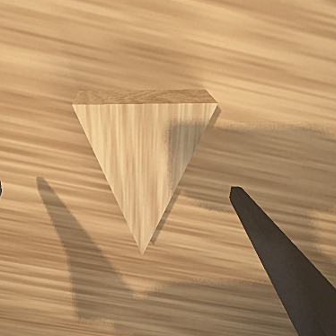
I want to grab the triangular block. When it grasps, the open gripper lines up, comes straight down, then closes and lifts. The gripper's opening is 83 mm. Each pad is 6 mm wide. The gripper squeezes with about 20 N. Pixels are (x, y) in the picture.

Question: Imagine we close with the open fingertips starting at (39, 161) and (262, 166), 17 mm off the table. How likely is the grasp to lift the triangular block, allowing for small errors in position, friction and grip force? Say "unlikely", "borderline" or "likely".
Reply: unlikely
